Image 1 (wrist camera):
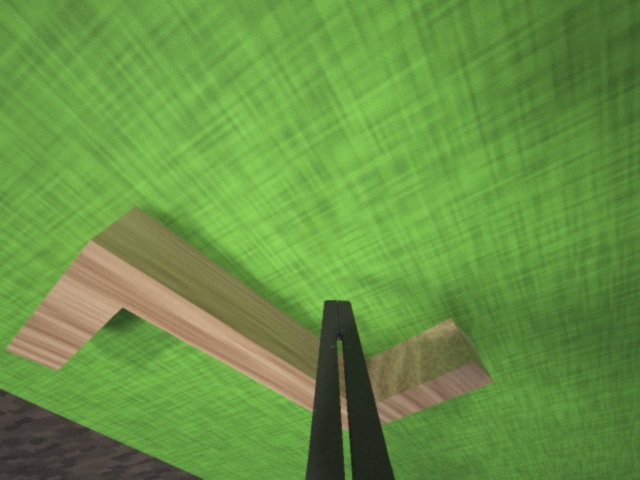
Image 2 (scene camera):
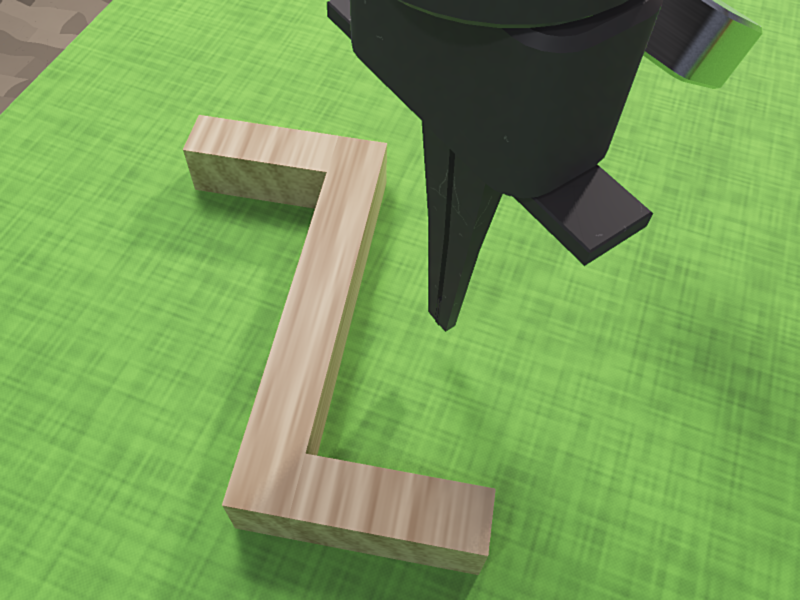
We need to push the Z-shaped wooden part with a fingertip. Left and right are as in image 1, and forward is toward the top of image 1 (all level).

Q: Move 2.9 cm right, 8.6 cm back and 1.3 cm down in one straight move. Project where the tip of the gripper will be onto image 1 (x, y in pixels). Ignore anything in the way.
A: (376, 385)

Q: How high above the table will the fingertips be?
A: 0.6 cm

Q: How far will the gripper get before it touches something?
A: About 6.5 cm

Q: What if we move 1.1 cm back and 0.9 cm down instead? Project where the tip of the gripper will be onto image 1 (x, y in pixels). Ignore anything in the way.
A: (335, 306)

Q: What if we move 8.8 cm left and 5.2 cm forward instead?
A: (67, 186)
